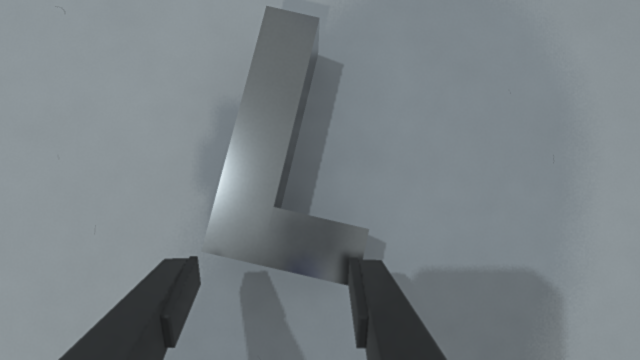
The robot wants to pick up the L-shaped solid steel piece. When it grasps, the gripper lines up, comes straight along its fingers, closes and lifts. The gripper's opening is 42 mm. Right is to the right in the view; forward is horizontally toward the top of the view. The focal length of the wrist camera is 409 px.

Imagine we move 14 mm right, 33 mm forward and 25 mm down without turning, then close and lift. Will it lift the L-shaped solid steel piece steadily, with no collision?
No.
